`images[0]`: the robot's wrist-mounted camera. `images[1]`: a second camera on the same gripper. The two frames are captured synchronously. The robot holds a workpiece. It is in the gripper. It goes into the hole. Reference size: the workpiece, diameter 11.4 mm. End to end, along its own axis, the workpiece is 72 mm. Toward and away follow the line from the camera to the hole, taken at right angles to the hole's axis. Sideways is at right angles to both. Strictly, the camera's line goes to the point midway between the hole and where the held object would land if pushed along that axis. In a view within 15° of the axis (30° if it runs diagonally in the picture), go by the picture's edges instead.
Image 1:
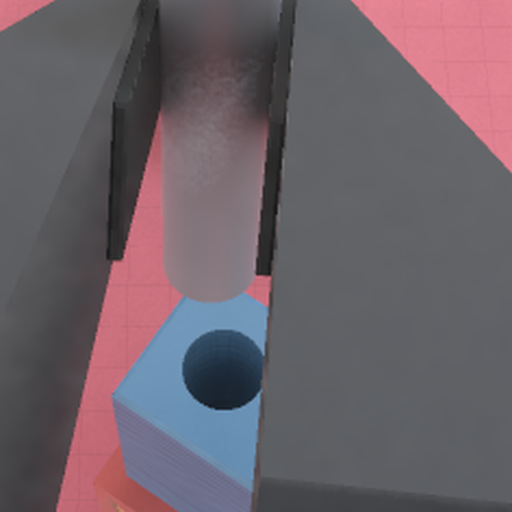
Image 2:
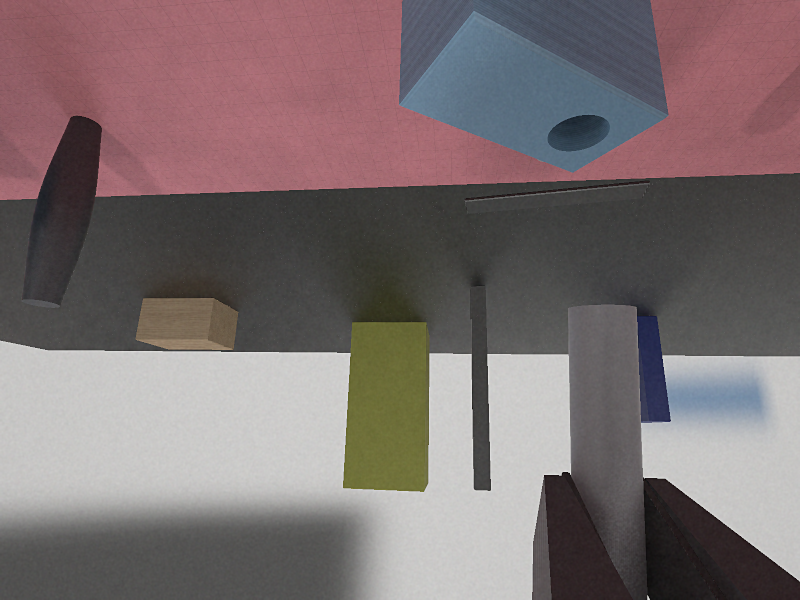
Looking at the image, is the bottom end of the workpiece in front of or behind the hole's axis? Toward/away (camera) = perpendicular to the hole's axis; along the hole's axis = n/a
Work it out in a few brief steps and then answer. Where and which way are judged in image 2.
Image 2: leading end at (601, 308), hole at (578, 134)
Image 1: leading end at (210, 260), hole at (223, 369)
Let g be the gap along the axis, d the offset away from image 2's camera, and s the offset to the right in image 2
s ≈ 1.1 mm
In image 2 it looks 30.6 mm out along the axis: 0.83 g + 0.56 d = 30.6
In image 1 it looks 12.6 mm out along the axis: 0.3 g + 0.9 d - 0.32 s = 12.6
Solving: g = 35.0 mm, d = 2.7 mm
So: Behind
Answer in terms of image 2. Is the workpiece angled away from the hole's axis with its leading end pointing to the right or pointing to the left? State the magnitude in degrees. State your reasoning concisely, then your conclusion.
Leading end at (601, 308)
30 mm back along its center line: (606, 481)
If it were straight, that would be at (618, 486)
The difference has a component of 12.4 px to the left
At about 6.58 px/mm, that's 12.4 / 6.58 = 1.9 mm
Its back end leans asin(1.9 / 30) = 4° that way, so its leading end points to the right
So: Right, 4°
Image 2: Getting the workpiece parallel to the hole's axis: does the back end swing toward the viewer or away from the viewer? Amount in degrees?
Toward, 8°
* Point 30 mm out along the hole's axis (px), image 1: (226, 292)
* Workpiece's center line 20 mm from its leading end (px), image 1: (214, 166)
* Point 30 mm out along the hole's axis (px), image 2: (591, 278)
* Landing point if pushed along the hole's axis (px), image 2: (584, 140)
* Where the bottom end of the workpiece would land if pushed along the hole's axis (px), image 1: (210, 354)
